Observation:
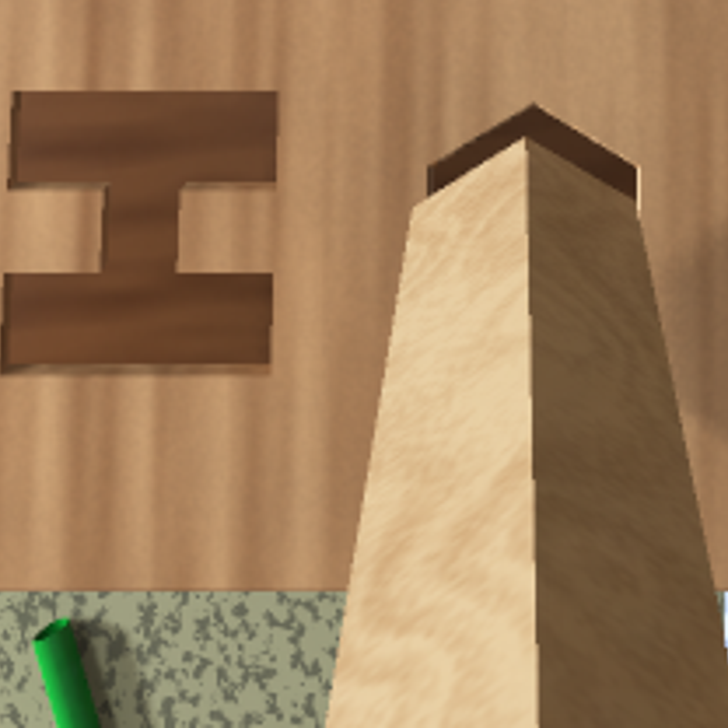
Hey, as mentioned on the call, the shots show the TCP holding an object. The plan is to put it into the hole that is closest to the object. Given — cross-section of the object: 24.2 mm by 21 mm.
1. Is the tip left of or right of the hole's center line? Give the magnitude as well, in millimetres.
left, 0.4 mm
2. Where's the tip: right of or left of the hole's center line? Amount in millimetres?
left, 0.4 mm
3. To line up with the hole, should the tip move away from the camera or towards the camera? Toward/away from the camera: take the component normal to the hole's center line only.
away
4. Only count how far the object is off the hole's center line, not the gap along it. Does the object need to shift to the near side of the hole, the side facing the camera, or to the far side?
far
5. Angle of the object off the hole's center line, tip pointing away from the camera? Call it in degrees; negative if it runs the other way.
1
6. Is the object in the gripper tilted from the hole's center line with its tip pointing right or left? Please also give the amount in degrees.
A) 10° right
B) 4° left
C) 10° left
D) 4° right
B
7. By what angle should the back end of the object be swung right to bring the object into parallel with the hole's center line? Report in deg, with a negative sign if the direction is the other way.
-4
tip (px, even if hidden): [524, 267]
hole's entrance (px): [534, 231]
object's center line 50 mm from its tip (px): [529, 582]
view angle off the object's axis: 21°
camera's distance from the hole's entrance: 18.9 cm
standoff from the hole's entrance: 14.2 mm
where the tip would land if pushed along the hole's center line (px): [533, 211]
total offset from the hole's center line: 1.9 mm
